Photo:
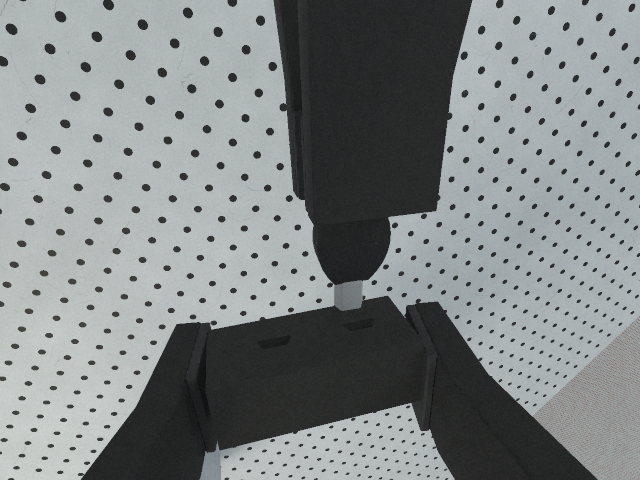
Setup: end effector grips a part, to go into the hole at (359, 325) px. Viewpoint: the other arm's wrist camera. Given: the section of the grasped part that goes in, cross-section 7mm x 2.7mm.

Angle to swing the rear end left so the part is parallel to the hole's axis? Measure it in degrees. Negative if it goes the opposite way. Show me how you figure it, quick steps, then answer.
Tip at (349, 306)
20 mm back along its center line: (351, 232)
If it were straight, that would be at (345, 228)
The difference has a component of 5.3 px right
At about 4.63 px/mm, that's 5.3 / 4.63 = 1.1 mm
Its rear end leans asin(1.1 / 20) = 3° that way, so its tip points left
Answer: 3
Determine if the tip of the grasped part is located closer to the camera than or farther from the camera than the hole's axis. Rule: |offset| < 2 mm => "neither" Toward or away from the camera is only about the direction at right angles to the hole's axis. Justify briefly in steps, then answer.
Tip at (349, 306), hole at (359, 325)
Gap along the axis ≈ 0.3 mm
Pushed straight in, it lands at (349, 307)
Its miss has a component of 17.7 px farther from the camera
Scale that way ≈ 2.5 px/mm
Offset = 17.7 / 2.5 = 7.1 mm
Answer: Farther
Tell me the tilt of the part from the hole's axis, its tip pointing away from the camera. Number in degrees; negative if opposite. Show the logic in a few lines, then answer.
If it were straight, the part would be seen about 57° from end-on
It's seen about 51° from end-on
Its rear end leans 57 - 51 = 6° closer to the camera, so its tip points farther from the camera
Answer: 6
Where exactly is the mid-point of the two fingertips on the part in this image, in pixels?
(358, 199)
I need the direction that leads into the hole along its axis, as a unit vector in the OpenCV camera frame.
[0.07, 0.91, 0.40]
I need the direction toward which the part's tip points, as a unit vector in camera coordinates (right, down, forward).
[0.02, 0.87, 0.50]
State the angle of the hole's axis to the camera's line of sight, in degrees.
54
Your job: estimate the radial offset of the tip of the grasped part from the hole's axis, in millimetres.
7.4
